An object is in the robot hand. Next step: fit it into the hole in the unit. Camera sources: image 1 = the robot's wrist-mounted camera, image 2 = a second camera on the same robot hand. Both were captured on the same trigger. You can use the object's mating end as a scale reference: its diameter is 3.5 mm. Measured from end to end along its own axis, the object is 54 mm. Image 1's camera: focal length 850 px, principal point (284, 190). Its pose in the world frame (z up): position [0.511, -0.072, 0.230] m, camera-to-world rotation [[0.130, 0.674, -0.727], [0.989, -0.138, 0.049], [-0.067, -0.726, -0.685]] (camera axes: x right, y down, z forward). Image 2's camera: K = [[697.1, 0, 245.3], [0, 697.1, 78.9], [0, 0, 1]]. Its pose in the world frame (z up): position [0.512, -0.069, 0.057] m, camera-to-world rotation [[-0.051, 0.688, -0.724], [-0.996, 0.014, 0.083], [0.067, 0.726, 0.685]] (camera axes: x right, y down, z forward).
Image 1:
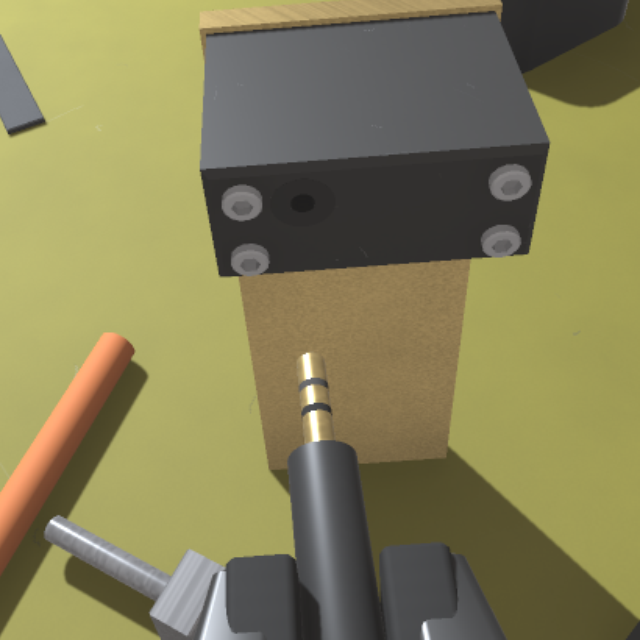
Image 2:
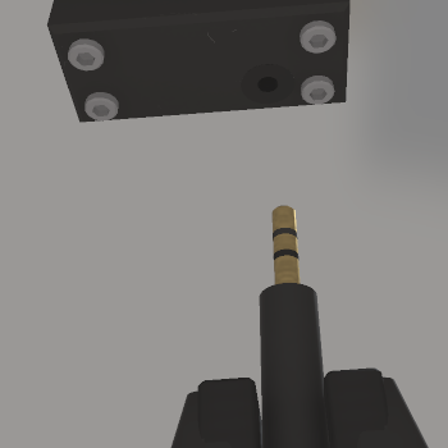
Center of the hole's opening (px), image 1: (302, 203)
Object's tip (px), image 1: (310, 358)
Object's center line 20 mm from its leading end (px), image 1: (328, 510)
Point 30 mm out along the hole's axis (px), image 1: (316, 375)
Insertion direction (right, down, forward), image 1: [-0.04, -0.68, 0.73]
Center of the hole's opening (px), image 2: (267, 84)
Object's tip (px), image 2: (283, 209)
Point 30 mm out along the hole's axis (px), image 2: (280, 225)
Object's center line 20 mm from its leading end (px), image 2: (290, 340)
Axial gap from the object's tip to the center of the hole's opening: 27 mm
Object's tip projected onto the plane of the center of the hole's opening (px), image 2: (271, 83)
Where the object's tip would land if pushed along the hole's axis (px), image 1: (298, 204)
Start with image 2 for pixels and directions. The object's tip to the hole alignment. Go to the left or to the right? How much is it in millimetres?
1 mm left
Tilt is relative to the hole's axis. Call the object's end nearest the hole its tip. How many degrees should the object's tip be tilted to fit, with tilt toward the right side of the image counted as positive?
-2°
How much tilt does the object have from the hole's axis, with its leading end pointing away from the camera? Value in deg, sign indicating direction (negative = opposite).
-2
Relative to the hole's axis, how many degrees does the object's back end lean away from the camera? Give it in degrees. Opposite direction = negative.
2
